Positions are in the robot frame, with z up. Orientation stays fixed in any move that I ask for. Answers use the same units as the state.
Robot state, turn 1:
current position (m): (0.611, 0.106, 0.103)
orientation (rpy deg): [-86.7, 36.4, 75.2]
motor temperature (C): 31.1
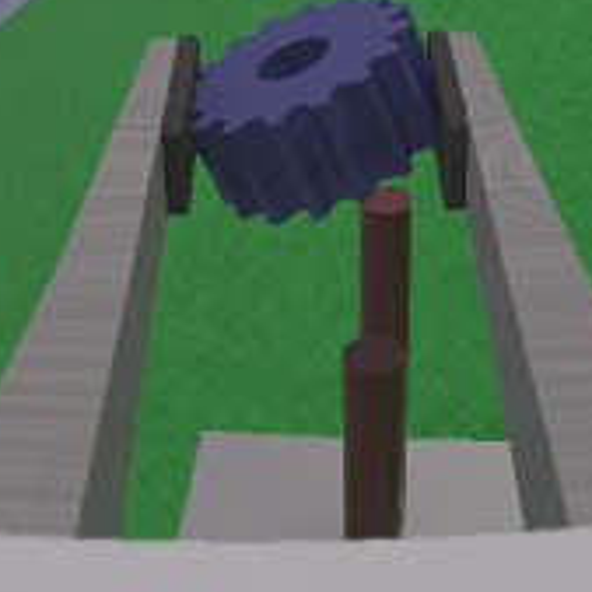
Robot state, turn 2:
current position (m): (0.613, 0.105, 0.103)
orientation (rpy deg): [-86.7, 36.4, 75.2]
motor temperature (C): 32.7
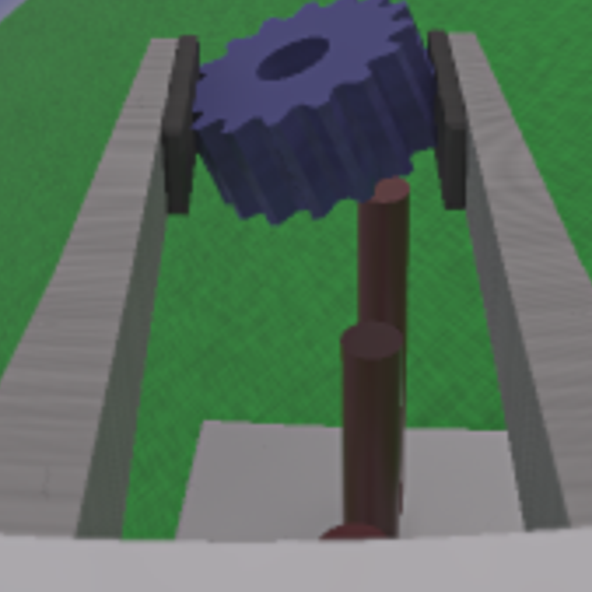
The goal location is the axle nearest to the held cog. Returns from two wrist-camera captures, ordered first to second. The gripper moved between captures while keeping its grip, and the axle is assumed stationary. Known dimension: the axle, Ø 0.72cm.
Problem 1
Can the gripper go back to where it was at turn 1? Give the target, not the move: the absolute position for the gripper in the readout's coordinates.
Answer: (0.611, 0.106, 0.103)
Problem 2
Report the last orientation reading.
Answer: [-86.7, 36.4, 75.2]
